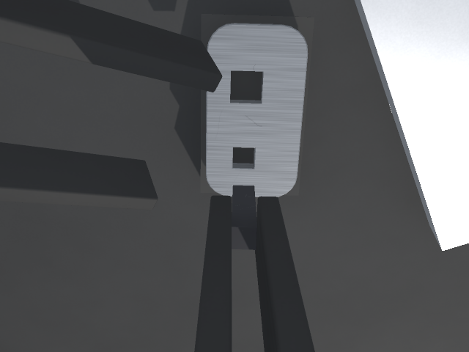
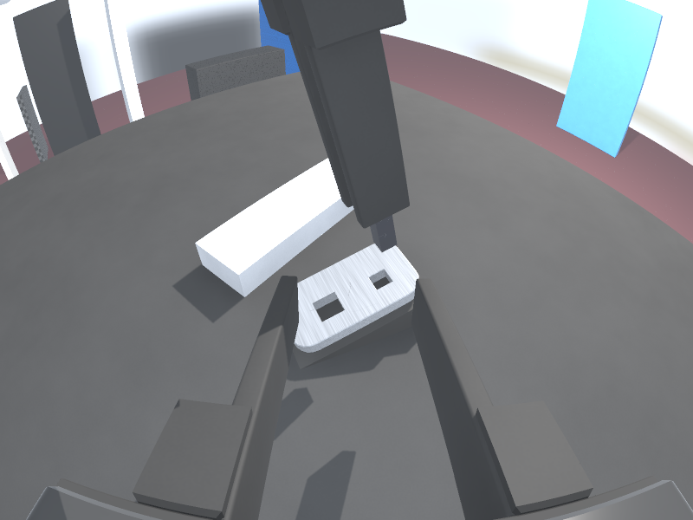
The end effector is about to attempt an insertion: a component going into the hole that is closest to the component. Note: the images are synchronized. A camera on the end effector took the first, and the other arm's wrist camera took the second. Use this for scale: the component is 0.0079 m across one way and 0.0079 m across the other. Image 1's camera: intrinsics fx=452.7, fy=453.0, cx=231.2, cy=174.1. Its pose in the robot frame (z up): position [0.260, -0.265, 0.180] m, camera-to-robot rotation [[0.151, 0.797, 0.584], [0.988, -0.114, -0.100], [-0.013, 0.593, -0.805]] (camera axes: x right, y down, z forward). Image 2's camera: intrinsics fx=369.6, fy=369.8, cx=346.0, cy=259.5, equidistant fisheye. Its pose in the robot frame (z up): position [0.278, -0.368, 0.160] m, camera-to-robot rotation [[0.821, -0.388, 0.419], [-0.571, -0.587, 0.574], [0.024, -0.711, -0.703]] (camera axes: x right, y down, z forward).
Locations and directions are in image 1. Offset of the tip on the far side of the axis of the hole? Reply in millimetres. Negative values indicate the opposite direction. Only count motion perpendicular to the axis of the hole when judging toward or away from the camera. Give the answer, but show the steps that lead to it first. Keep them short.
Image 1: tip at [243, 195], hole at [243, 158]
Image 2: tip at [385, 243], hole at [380, 279]
Let g be the gap along the axis, d the offset away from image 1's camera, and s the offset to the right in image 1
s ≈ -0.9 mm
In image 1 it looks 13.6 mm out along the axis: 0.33 g + 0.95 d + 0.01 s = 13.6
In image 2 it looks 15.2 mm out along the axis: 0.59 g + 0.3 d + 0.75 s = 15.2
Solving: g = 23.8 mm, d = 6.0 mm
So: 6.0
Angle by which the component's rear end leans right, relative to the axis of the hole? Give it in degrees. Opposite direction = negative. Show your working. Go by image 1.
Tip at [243, 195]
30 mm back along its center line: [243, 234]
If it were straight, that would be at [245, 233]
The difference has a component of 1.3 px left
At about 3.22 px/mm, that's 1.3 / 3.22 = 0.4 mm
Its rear end leans asin(0.4 / 30) = 1° that way, so its tip points right
So: -1
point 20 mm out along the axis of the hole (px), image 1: [244, 175]
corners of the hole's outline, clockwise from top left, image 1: [233, 147], [255, 148], [254, 168], [232, 168]
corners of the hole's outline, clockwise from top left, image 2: [368, 277], [383, 268], [392, 281], [376, 289]
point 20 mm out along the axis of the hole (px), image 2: [374, 254]
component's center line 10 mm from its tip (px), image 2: [382, 228]
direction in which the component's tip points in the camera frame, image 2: [0.21, 0.61, 0.77]
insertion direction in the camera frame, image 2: [0.22, 0.61, 0.76]
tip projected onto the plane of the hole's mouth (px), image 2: [391, 273]
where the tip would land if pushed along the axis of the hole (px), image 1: [242, 172]
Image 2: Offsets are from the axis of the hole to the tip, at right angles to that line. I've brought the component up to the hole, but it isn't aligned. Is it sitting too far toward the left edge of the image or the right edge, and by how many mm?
The right edge, 6.1 mm
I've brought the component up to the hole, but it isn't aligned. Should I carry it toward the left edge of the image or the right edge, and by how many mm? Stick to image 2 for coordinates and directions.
The left edge, 6.1 mm
